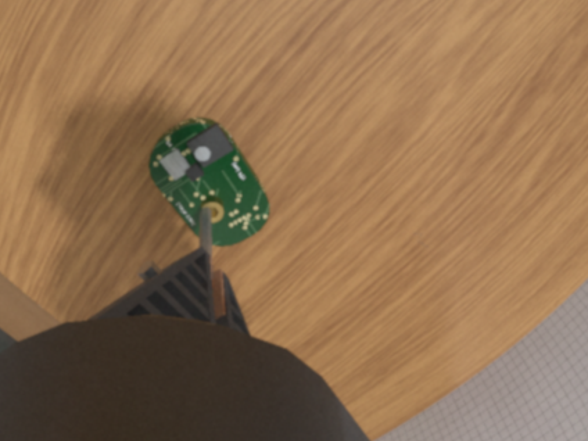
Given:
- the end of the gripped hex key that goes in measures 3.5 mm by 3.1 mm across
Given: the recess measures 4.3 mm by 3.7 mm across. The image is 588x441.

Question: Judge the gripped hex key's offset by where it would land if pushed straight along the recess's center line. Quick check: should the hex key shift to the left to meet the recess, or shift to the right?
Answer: It should shift to the right.
